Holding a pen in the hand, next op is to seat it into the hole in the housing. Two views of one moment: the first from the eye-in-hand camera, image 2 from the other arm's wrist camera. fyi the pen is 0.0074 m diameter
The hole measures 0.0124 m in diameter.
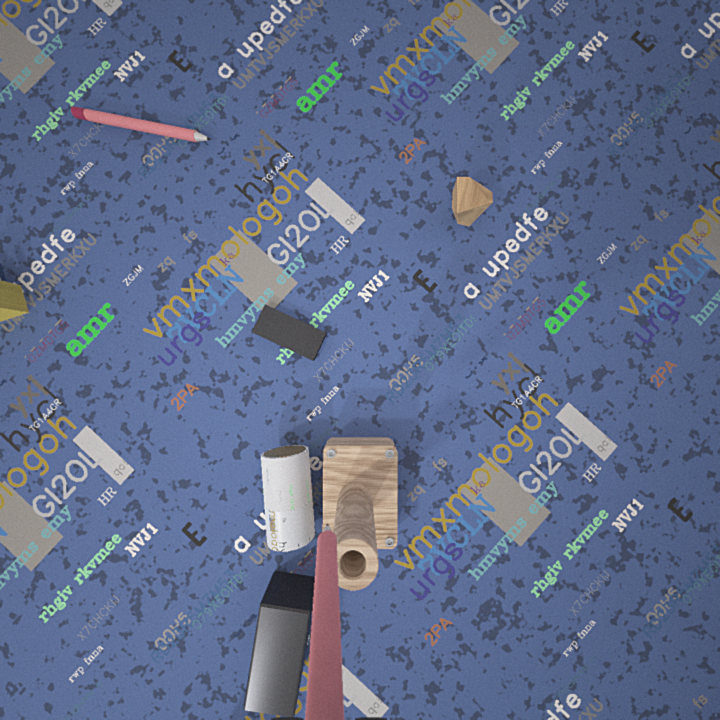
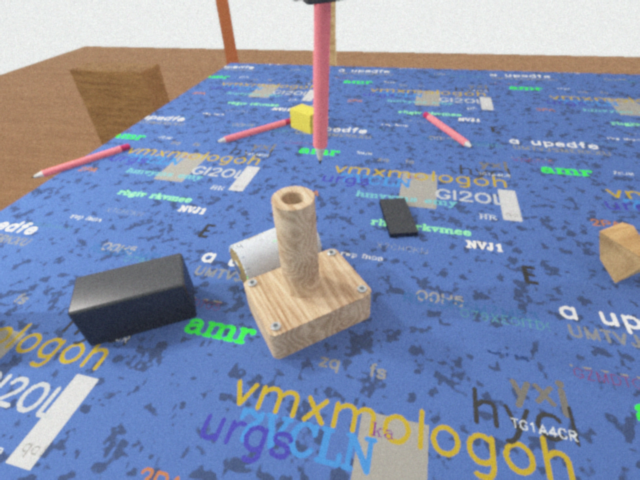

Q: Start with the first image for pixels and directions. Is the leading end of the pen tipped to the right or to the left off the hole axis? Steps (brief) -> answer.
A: Leading end at (327, 524)
50 mm back along its center line: (326, 623)
If it were straight, that would be at (307, 625)
The difference has a component of 18.7 px to the right
At about 3.81 px/mm, that's 18.7 / 3.81 = 4.9 mm
Its tail end leans asin(4.9 / 50) = 6° that way, so its leading end points to the left
Final answer: left

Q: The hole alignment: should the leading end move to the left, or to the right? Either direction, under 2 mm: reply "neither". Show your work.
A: Leading end at (327, 524), hole at (353, 564)
Gap along the axis ≈ 8.6 mm
Pushed straight in, it lands at (329, 514)
Its miss has a component of 28.6 px to the left
Scale that way ≈ 2.18 px/mm
Offset = 28.6 / 2.18 = 13.1 mm
Final answer: right

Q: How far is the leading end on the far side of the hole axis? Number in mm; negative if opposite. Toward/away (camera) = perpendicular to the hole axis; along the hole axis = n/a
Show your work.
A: The first image: leading end at (327, 524), hole at (353, 564)
The second image: leading end at (320, 163), hole at (293, 197)
Let g be the gap along the axis, d the offset away from the first image's camera, and s the offset to the right in the first image
s ≈ -13.2 mm
In the first image it looks -14.0 mm out along the axis: 0.55 g + 0.84 d + 0.06 s = -14.0
In the second image it looks 17.2 mm out along the axis: 0.84 g - 0.15 d - 0.52 s = 17.2
Solving: g = 8.5 mm, d = -21.3 mm
Final answer: -21.3
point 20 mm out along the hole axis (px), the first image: (352, 598)
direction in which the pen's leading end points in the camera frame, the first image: [-0.10, 0.04, 0.99]
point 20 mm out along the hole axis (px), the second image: (289, 163)
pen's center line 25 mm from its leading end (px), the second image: (320, 122)
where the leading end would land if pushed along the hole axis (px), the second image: (320, 177)
